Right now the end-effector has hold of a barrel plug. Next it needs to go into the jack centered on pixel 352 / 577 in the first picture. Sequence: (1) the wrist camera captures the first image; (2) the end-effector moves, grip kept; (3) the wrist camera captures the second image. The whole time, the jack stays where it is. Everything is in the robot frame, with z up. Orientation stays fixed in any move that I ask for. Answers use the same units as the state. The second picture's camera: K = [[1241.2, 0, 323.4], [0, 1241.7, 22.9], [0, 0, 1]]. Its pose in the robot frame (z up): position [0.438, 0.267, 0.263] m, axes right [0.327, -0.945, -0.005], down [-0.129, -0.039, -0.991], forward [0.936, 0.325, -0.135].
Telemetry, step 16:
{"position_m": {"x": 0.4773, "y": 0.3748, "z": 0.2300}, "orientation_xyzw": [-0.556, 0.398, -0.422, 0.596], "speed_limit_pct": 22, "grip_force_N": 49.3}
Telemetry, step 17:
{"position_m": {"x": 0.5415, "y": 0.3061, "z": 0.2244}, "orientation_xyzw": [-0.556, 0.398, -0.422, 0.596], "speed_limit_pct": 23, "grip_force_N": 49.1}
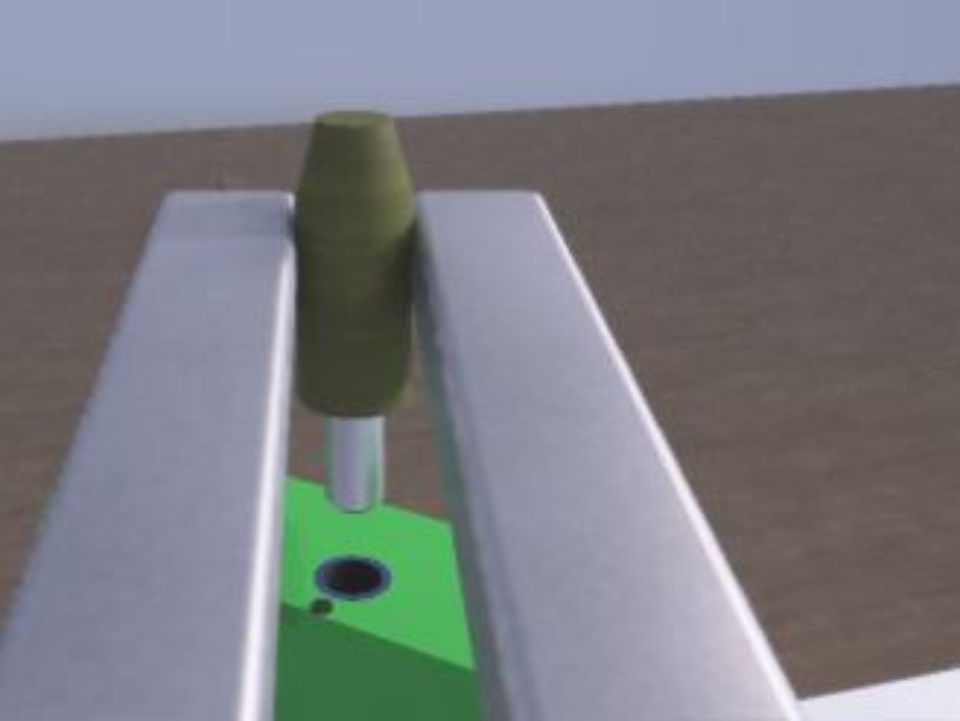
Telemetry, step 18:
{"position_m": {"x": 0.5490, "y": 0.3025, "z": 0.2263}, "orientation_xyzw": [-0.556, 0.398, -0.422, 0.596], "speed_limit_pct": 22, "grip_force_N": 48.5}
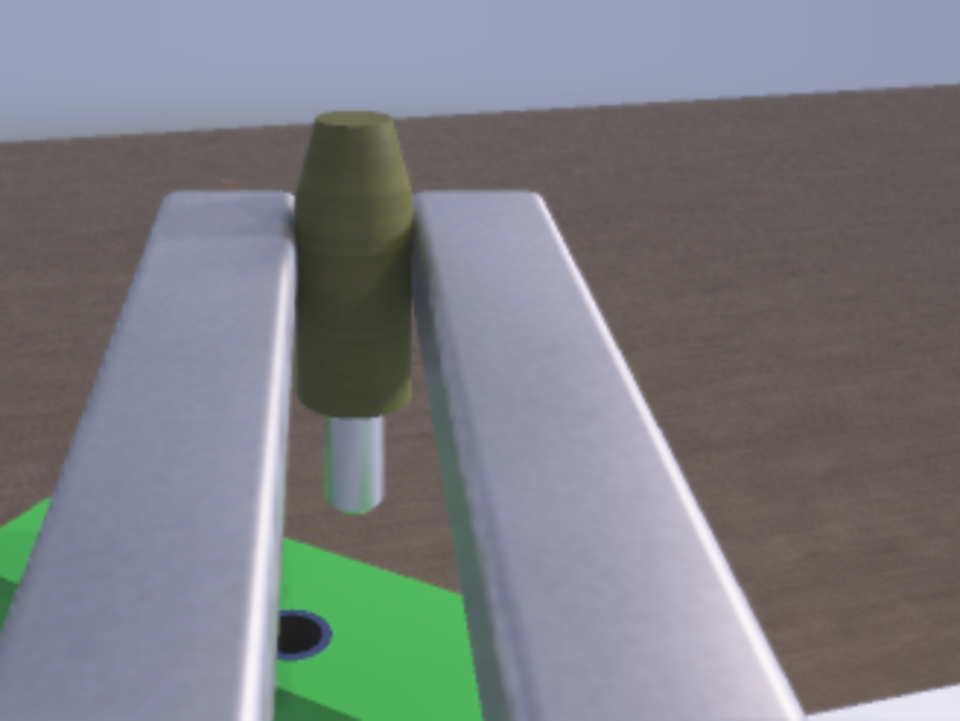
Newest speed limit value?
22%

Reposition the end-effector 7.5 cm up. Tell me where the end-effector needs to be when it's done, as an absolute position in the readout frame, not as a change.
{"x": 0.5490, "y": 0.3025, "z": 0.3013}
